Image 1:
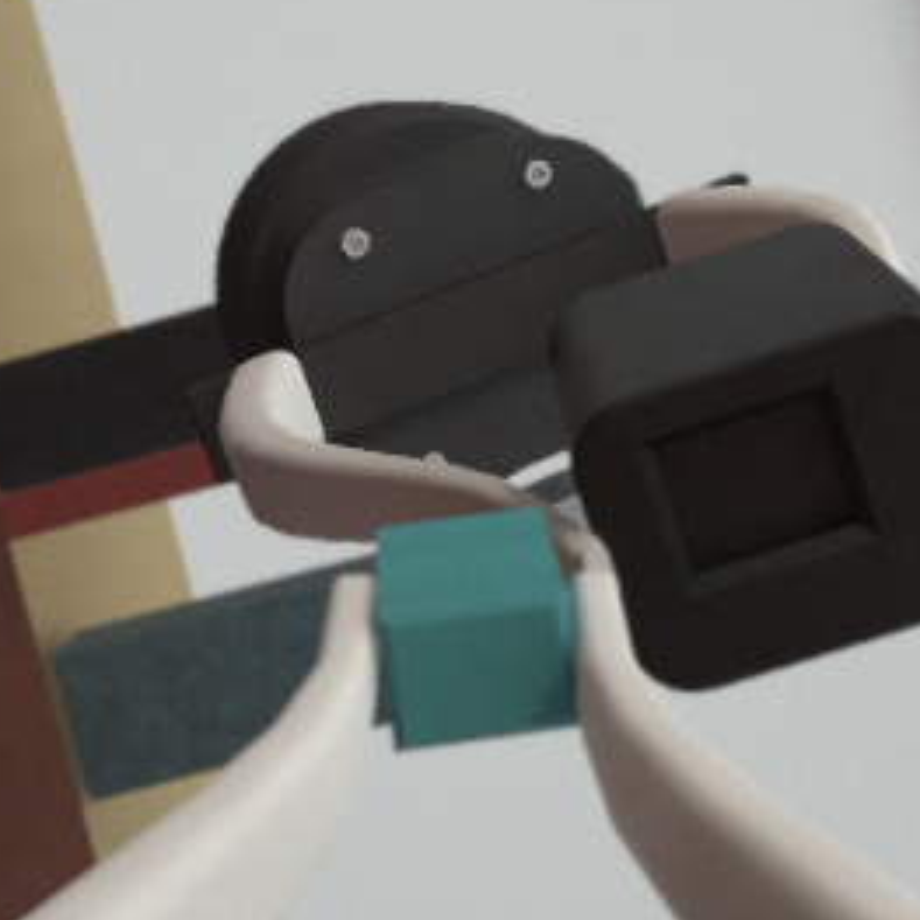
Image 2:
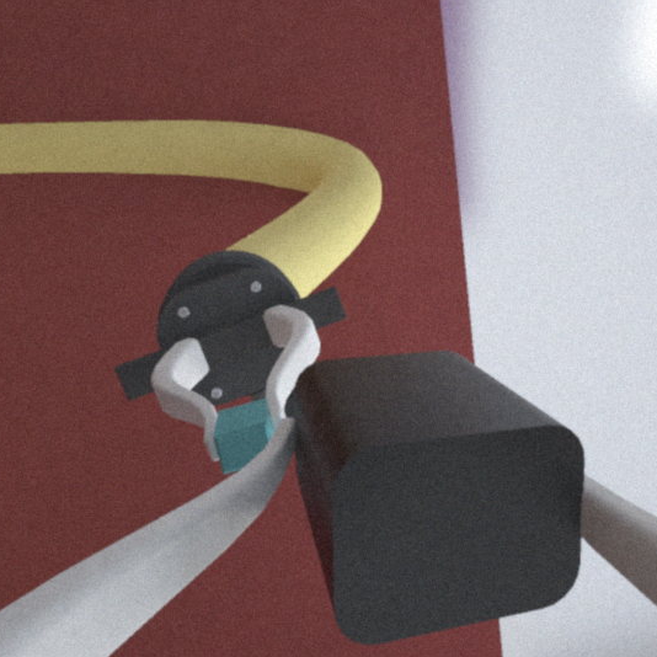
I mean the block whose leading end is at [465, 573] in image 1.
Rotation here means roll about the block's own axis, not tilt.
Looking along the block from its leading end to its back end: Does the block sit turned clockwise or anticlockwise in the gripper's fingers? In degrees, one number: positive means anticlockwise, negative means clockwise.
-7
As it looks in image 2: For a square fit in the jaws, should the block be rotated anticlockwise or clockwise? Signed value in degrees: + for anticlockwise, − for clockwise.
+7
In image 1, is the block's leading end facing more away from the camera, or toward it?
away
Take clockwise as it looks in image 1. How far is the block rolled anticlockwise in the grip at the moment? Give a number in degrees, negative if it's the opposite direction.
+7
